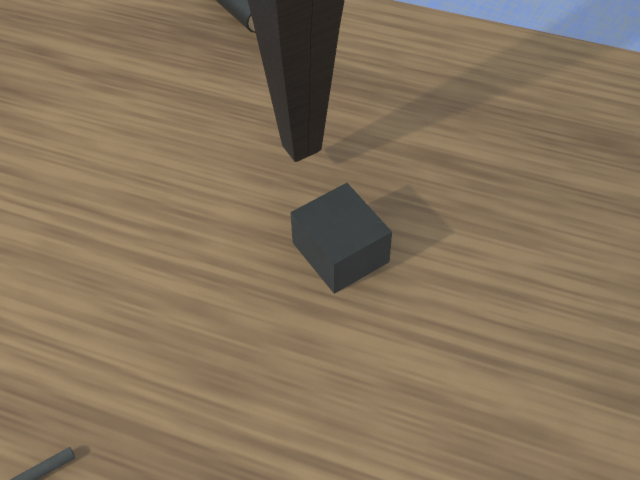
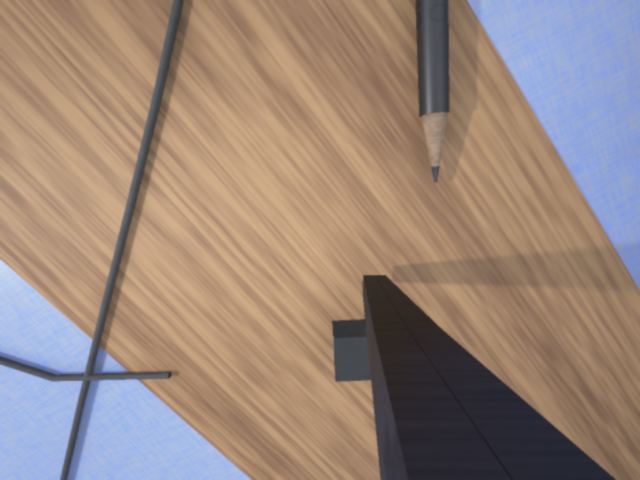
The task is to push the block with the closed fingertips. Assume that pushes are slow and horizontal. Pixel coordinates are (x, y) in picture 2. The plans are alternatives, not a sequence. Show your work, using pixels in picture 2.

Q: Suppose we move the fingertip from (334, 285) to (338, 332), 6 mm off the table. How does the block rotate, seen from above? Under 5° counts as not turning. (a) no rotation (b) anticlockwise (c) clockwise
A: Center of mass: (355, 349)
Looking along the push, its line passes 8 mm right of the center of mass.
Pushing on the right turns it counterclockwise.
Answer: b

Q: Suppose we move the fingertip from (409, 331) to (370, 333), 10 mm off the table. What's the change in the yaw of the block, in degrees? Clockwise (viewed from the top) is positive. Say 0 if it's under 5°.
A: Center of mass: (355, 349)
Looking along the push, its line passes 10 mm right of the center of mass.
Pushing on the right turns it counterclockwise.
Answer: -18

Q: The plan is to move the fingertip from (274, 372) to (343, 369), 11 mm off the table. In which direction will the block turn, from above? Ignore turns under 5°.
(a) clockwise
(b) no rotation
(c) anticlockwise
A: Center of mass: (355, 349)
Looking along the push, its line passes 12 mm right of the center of mass.
Pushing on the right turns it counterclockwise.
Answer: c

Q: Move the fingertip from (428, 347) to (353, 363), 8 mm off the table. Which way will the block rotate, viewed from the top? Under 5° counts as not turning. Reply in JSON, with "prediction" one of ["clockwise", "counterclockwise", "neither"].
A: Center of mass: (355, 349)
Looking along the push, its line passes 9 mm left of the center of mass.
Pushing on the left turns it clockwise.
Answer: {"prediction": "clockwise"}

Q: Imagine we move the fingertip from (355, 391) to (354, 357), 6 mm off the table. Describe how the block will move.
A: Center of mass: (355, 349)
The line of the push goes through the center of mass.
That leaves almost no lever to turn it.
Answer: It slides along with almost no turn.

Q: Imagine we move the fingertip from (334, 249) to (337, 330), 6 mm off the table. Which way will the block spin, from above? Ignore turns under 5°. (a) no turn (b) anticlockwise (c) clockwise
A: Center of mass: (355, 349)
Looking along the push, its line passes 9 mm right of the center of mass.
Pushing on the right turns it counterclockwise.
Answer: b
